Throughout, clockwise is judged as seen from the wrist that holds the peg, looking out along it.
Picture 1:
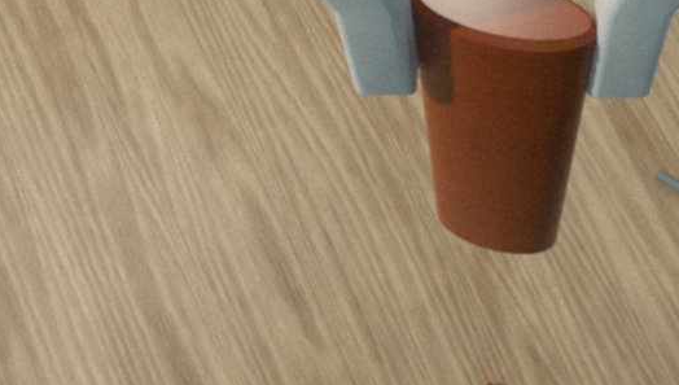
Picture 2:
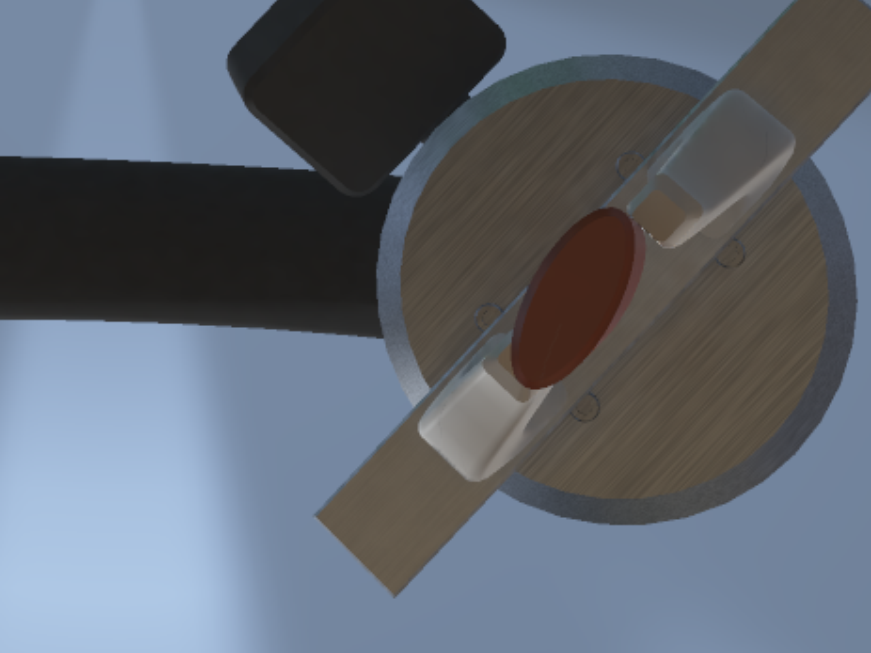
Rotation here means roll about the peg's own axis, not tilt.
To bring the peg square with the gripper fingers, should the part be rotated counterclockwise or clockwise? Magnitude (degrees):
Counterclockwise, 14 degrees
